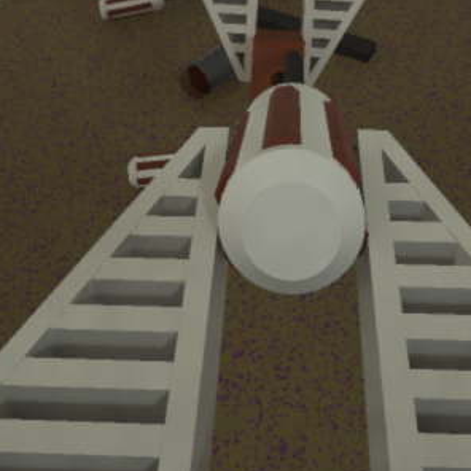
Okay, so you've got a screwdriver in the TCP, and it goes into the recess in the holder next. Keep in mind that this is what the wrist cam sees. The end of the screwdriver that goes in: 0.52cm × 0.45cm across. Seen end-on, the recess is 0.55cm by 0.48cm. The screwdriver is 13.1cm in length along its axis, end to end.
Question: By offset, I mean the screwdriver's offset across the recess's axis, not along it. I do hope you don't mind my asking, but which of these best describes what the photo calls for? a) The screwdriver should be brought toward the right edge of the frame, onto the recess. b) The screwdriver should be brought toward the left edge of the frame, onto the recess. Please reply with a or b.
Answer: b

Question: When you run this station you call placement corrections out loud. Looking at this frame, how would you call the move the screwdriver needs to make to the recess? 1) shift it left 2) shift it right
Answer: 1

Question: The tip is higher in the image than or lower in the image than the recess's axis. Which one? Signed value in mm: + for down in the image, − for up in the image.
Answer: -7.3

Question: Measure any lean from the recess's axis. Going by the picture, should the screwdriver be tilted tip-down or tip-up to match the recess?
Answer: tip-down

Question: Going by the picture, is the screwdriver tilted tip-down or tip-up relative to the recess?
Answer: tip-up

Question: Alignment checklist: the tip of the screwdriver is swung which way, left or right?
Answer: right

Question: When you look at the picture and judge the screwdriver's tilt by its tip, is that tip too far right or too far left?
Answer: The tip is too far right.

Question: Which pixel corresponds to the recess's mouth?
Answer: (279, 80)

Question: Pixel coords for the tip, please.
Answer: (293, 58)

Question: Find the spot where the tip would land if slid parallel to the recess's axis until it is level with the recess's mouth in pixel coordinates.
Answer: (293, 55)
